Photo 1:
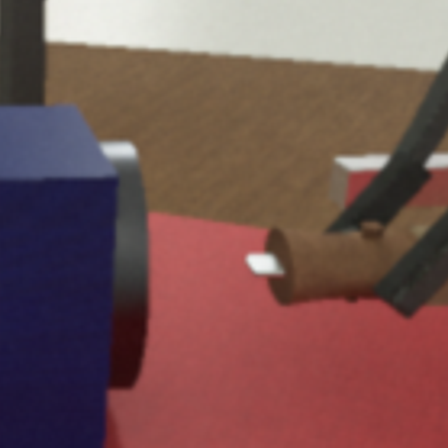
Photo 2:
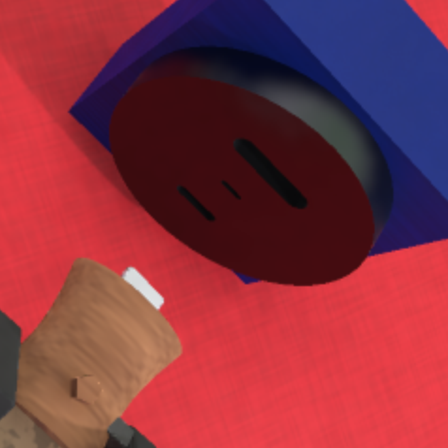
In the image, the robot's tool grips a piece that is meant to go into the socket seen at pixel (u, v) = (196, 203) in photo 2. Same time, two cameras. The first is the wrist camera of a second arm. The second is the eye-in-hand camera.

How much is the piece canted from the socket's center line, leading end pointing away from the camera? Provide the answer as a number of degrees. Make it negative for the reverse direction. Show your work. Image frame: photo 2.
If it were straight, the piece would be seen about 64° from end-on
It's seen about 63° from end-on
Its tail end leans 64 - 63 = 1° toward the camera, so its leading end points away from the camera
Answer: 1

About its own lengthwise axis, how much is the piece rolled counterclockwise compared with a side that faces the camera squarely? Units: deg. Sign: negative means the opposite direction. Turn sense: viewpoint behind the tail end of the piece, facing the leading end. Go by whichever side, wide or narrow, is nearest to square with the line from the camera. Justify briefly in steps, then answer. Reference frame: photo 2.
Across its leading end, its midline runs from x=129, y=266 to x=162, y=300
Square to the camera, that would run from x=126, y=269 to x=166, y=298
So it's rolled about 18° clockwise
Answer: -18

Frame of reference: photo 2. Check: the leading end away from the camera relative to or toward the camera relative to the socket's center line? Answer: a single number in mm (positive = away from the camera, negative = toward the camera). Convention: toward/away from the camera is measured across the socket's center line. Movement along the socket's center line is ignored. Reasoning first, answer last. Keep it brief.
Photo 2: leading end at x=146, y=283, socket at x=196, y=203
Photo 1: leading end at x=250, y=266, socket at x=122, y=314
Let g be the gap along the axis, d the offset away from photo 2's camera, and s the offset to the right in photo 2
s ≈ 1.0 mm
In photo 2 it looks 18.2 mm out along the axis: 0.85 g + 0.53 d = 18.2
In photo 1 it looks 31.2 mm out along the axis: 0.98 g - 0.12 d - 0.13 s = 31.2
Solving: g = 30.2 mm, d = -14.2 mm
Answer: -14.2

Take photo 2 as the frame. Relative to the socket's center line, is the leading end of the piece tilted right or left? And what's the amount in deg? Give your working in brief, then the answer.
Leading end at x=146, y=283
30 mm back along its center line: x=57, y=399
If it were straight, that would be at x=63, y=404
The difference has a component of 7.5 px left
At about 5.43 px/mm, that's 7.5 / 5.43 = 1.4 mm
Its tail end leans asin(1.4 / 30) = 3° that way, so its leading end points right
Answer: right, 3°
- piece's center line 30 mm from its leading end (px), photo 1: x=374, y=265
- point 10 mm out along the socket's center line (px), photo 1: x=161, y=313
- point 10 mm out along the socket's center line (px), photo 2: x=173, y=235
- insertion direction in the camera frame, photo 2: [0.56, -0.75, 0.34]
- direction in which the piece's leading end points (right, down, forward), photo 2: [0.60, -0.72, 0.35]
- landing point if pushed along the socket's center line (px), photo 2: x=220, y=176
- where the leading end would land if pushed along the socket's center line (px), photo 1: x=127, y=270

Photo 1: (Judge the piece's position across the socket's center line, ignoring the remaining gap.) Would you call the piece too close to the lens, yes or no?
Yes

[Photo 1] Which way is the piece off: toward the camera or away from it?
Toward the camera, 8.7 mm.
